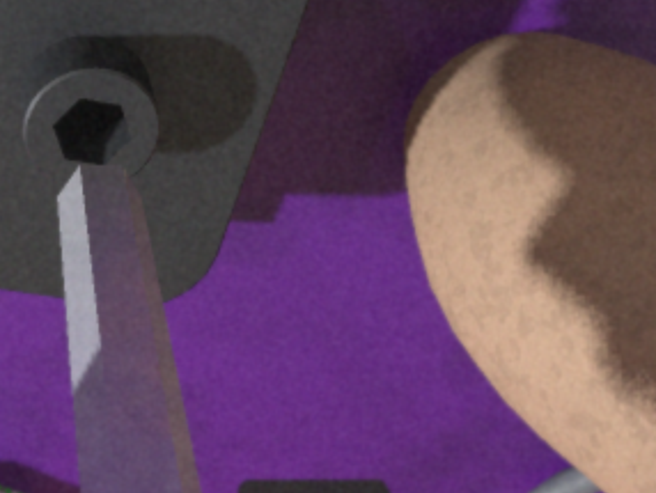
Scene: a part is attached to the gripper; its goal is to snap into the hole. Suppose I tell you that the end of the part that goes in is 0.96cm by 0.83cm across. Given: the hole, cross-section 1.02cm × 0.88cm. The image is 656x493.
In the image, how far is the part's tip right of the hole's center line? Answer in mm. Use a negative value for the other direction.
0

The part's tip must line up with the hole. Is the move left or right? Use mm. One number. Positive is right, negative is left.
0

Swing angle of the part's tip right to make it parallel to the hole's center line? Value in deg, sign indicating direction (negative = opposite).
-0.9

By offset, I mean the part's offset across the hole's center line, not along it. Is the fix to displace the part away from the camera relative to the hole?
No

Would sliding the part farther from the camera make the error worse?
Yes

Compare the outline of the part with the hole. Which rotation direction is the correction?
Clockwise

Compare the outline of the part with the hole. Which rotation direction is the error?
Counterclockwise
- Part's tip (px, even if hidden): [99, 194]
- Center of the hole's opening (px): [92, 132]
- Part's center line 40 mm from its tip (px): [133, 441]
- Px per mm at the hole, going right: 8.0
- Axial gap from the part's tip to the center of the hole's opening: 13 mm
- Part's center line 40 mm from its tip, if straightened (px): [142, 444]
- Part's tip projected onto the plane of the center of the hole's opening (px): [89, 140]
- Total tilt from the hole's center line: 1.2°
